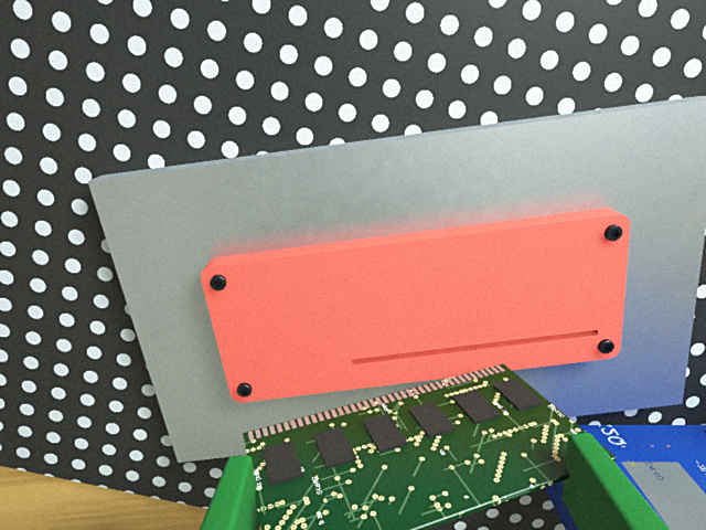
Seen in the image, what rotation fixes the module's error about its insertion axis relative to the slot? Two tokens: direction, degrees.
anticlockwise 3
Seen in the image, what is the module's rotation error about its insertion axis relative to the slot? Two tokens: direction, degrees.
clockwise 3
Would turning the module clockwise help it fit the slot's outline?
No.
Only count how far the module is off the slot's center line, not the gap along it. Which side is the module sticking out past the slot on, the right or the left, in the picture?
left
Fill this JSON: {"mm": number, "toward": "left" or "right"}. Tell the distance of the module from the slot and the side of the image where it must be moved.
{"mm": 32.6, "toward": "right"}
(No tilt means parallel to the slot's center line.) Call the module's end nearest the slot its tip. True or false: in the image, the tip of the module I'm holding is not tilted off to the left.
False
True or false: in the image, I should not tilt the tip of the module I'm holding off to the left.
True
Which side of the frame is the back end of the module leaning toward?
Right
